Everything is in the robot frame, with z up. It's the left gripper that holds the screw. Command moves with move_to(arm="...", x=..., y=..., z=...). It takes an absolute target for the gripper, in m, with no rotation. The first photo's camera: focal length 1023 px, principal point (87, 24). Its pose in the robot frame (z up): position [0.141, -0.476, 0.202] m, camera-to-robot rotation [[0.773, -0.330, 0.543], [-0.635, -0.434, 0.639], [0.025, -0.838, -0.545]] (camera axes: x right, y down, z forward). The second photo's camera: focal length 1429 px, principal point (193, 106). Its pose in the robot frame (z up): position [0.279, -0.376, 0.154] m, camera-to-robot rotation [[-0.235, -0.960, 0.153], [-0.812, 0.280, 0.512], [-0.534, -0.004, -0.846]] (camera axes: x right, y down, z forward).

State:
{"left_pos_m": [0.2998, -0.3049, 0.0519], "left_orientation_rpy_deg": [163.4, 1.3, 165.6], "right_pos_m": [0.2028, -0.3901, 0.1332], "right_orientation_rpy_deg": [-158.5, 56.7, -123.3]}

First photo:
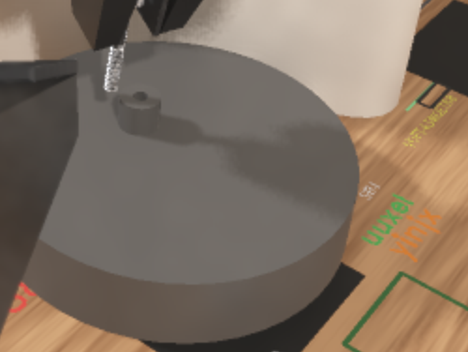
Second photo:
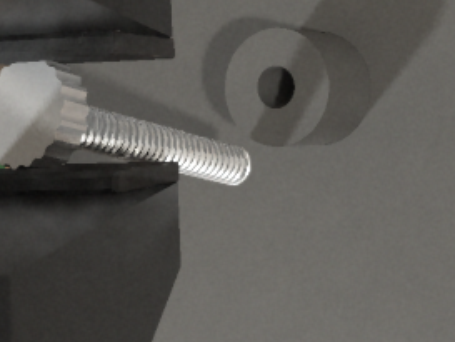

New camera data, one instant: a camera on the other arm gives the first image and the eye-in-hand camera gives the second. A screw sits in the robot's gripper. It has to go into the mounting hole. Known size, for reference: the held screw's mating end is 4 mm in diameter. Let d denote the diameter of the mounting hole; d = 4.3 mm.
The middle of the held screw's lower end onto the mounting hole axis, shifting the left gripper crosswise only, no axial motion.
move_to(arm="left", x=0.3064, y=-0.3100, z=0.0519)

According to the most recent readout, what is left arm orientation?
[163.4, 1.3, 165.6]

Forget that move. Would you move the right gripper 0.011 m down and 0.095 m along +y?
move_to(arm="right", x=0.2028, y=-0.2951, z=0.1222)
